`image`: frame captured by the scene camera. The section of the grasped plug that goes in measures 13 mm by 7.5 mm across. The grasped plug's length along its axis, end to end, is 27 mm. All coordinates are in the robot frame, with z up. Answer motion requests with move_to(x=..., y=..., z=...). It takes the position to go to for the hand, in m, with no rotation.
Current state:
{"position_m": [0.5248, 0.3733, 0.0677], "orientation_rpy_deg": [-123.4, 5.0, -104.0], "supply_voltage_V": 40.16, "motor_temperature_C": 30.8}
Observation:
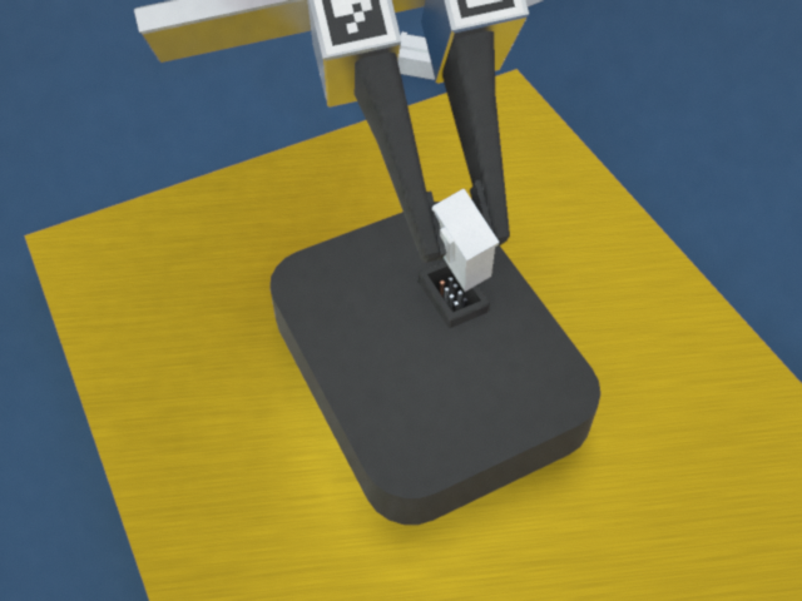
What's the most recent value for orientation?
[-123.4, 5.0, -104.0]
